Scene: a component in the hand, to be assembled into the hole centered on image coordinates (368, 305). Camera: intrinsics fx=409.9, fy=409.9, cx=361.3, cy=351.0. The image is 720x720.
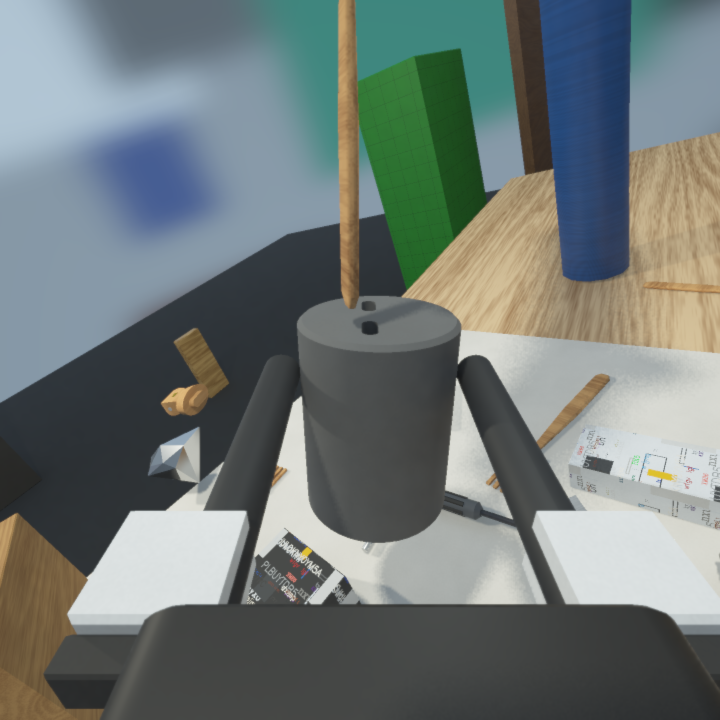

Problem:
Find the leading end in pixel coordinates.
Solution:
[350, 305]
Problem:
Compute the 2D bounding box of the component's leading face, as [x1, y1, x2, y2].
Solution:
[344, 302, 355, 308]
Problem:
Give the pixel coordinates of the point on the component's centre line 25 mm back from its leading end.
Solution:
[349, 221]
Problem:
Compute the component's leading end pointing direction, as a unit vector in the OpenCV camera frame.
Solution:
[0.00, 0.92, 0.39]
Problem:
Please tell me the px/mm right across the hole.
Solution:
2.7
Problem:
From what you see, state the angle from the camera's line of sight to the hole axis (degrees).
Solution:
73°
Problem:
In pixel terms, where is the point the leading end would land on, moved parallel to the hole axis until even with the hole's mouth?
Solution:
[350, 327]
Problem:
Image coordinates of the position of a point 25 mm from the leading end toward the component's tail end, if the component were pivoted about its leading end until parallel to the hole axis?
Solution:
[349, 221]
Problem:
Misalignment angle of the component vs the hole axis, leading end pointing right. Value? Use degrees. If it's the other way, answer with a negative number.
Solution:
0
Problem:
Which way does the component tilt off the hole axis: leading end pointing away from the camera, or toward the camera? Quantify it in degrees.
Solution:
0°
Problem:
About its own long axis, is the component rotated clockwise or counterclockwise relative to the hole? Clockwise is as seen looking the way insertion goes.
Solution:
Counterclockwise
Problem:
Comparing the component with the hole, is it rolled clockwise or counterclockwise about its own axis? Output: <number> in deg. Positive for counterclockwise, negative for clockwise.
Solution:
+16
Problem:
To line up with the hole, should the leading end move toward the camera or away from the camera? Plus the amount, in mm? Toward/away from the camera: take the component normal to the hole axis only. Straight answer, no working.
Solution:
Away, 24 mm
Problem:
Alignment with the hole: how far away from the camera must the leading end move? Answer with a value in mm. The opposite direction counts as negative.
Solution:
+24
